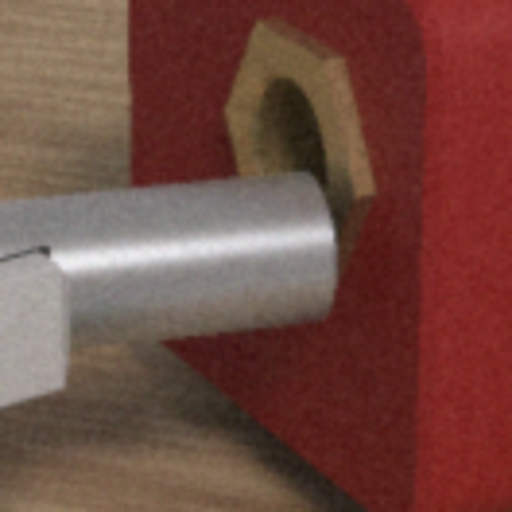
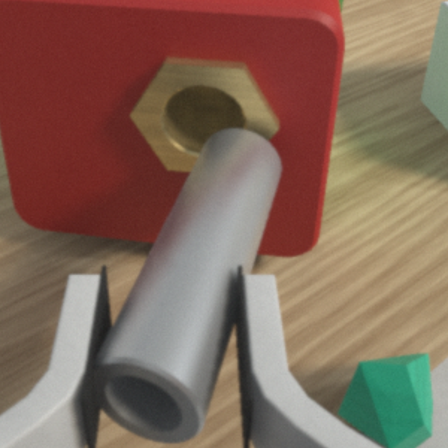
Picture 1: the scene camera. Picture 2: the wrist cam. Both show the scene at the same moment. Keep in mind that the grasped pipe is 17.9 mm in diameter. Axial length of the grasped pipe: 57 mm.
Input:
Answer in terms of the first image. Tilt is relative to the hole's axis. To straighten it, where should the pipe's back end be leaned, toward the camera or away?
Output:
It should be leaned toward the camera.

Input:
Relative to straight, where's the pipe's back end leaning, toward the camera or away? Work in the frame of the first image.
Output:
It's leaning away from the camera.

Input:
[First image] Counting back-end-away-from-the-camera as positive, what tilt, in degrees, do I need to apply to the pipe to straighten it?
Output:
-9 degrees

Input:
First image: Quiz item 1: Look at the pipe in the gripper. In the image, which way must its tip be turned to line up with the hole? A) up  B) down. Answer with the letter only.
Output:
A

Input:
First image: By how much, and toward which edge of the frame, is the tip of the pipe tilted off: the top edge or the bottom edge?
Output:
5° toward the bottom edge

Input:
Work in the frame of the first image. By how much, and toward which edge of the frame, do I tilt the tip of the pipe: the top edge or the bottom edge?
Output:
5° toward the top edge

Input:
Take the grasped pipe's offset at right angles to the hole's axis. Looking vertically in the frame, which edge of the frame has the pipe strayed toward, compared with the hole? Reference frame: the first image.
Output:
The bottom edge

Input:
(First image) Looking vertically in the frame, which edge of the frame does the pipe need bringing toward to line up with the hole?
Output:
The top edge

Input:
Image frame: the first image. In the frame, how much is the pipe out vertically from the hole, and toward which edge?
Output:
11.6 mm, toward the bottom edge

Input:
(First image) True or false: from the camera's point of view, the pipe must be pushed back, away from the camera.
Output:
True

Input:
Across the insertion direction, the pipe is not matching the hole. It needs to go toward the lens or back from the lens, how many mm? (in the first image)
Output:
Back from the lens, 4.5 mm.

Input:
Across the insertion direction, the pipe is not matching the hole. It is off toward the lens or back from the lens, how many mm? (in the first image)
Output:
Toward the lens, 4.5 mm.
